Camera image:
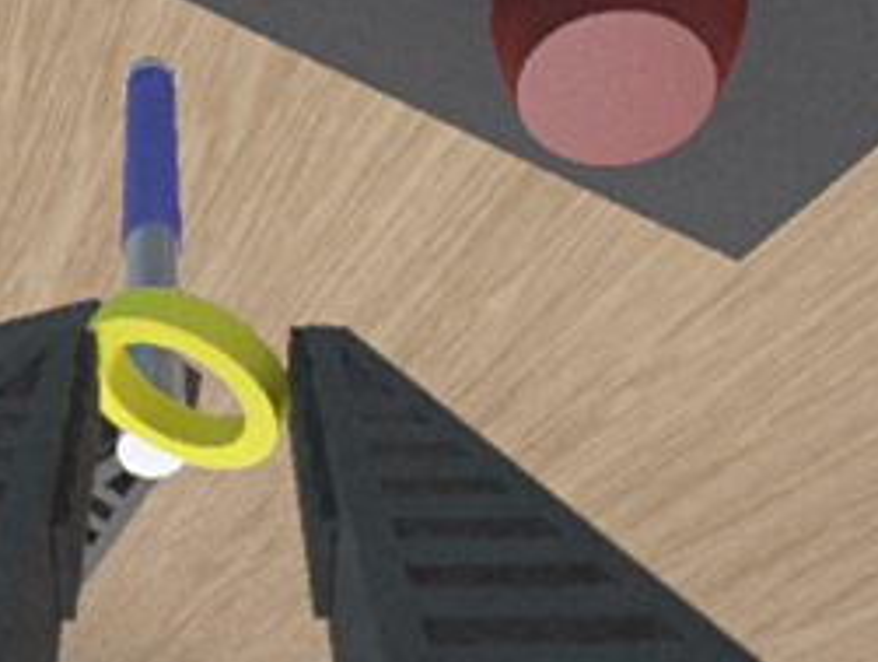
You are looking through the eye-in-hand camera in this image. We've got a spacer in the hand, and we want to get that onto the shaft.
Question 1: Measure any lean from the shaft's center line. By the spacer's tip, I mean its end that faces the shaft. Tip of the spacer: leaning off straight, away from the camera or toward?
Toward

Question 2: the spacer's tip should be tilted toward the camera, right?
no

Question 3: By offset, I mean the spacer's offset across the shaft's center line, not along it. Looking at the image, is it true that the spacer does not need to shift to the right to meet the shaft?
Yes

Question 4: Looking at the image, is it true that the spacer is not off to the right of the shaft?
No
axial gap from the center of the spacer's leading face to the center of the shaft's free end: 10.7 mm

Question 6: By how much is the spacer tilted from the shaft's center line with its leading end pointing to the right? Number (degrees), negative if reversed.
26
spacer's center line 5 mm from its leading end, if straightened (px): (194, 389)
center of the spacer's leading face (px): (193, 364)
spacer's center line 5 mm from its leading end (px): (175, 394)
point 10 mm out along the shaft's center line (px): (153, 500)
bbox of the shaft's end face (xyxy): [119, 425, 186, 475]
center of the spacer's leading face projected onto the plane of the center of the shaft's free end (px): (190, 313)
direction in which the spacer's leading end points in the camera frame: [0.40, -0.73, 0.56]

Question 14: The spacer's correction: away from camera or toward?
Away from the camera.
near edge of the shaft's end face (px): (151, 425)
